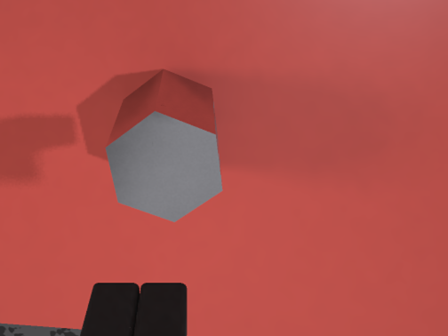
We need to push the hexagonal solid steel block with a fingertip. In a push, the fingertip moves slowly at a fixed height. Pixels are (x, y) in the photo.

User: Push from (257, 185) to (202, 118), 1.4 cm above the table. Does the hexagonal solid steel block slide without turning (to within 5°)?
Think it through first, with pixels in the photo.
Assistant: In the photo, it goes mostly up.
The center of mass is at (168, 141). Projected to the push's height, it's at (169, 133).
The push's line passes right of the center of mass.
Pushing up, right of the center of mass, turns it counterclockwise.
Answer: No
